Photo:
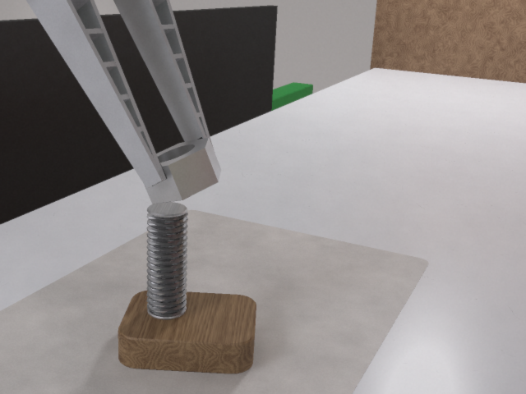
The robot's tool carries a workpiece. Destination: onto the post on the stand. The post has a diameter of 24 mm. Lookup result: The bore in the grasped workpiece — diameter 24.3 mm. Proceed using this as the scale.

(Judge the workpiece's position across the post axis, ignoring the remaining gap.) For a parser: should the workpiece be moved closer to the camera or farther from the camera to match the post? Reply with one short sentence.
It should be moved farther from the camera.

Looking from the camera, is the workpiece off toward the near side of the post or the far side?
Near side

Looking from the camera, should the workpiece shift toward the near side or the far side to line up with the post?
Far side

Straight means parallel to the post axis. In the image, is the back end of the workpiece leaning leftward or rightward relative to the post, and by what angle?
Leftward, 22°

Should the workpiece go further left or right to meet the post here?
left

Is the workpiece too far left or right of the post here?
right

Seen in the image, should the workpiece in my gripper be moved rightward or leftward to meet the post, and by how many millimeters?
Leftward, 11 mm
